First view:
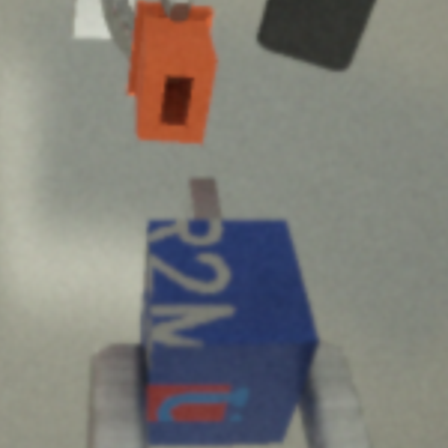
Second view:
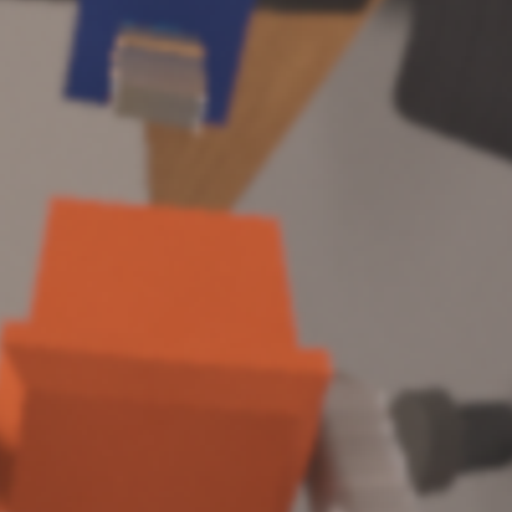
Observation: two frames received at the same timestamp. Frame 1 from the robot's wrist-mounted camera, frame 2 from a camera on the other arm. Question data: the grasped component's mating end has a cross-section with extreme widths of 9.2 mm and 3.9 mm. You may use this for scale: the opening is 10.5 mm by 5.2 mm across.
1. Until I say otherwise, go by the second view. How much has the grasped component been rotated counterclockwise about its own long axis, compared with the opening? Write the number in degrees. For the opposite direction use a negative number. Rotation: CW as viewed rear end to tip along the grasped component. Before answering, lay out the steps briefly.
Across its tip, its midline runs from x=115, y=99 to x=199, y=113
Matched to the opening, that would run from x=115, y=102 to x=199, y=110
So it's rolled about 4° counterclockwise
Answer: 4
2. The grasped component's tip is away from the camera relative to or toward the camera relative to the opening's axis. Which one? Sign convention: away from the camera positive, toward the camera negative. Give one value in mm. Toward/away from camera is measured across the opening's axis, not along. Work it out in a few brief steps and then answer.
The second view: tip at x=157, y=106, opening at x=154, y=274
The first view: tip at x=199, y=200, opening at x=176, y=101
Let g be the gap along the axis, d the offset away from the second view's camera, and s the offset to the right in the second view
s ≈ 0.1 mm
In the second view it looks 17.2 mm out along the axis: 0.54 g - 0.84 d = 17.2
In the first view it looks 1.4 mm across the axis (right is positive): -0.93 d + 0.36 s = 1.4
Solving: g = 29.6 mm, d = -1.5 mm
Answer: -1.5
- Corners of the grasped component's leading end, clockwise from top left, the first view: x=189, y=177, x=214, y=177, x=208, y=222, x=184, y=222
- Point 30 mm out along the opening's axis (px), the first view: x=189, y=201
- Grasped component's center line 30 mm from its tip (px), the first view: x=219, y=355
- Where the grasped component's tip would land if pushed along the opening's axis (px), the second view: x=156, y=259
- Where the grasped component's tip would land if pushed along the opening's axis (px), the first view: x=184, y=102
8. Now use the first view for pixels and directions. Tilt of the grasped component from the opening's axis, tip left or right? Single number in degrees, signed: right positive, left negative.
0
